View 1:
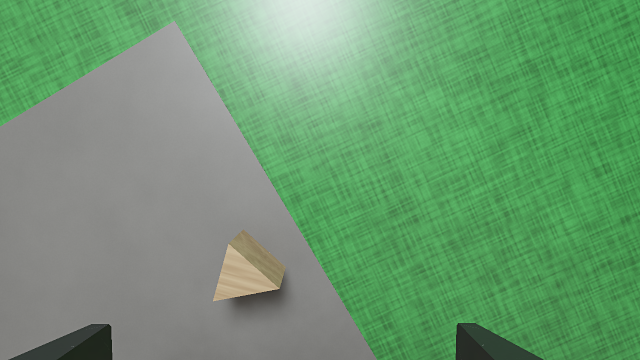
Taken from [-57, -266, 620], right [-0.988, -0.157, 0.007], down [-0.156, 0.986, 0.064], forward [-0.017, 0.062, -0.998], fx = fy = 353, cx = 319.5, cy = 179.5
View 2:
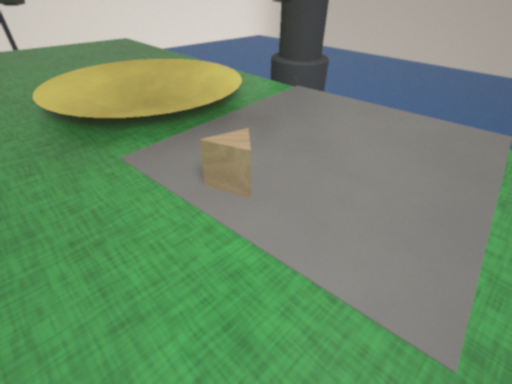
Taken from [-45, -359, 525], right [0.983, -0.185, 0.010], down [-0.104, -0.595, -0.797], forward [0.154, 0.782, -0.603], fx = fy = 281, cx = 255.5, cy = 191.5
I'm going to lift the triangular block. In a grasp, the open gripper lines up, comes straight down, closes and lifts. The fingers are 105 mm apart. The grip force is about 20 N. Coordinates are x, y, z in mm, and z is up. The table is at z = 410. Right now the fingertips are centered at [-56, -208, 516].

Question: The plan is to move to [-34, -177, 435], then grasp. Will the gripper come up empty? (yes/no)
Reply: yes

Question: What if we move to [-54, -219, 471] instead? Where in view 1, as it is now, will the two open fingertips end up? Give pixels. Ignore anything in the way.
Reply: [170, 263] and [414, 263]

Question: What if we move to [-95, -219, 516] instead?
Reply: [242, 330] and [585, 329]

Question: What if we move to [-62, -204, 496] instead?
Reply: [159, 327] and [447, 326]

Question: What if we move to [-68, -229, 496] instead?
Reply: [182, 264] and [475, 264]

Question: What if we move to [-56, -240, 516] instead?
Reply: [124, 242] and [475, 242]

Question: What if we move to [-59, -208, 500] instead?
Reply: [144, 321] and [445, 320]

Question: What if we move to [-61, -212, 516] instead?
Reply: [127, 334] and [472, 333]
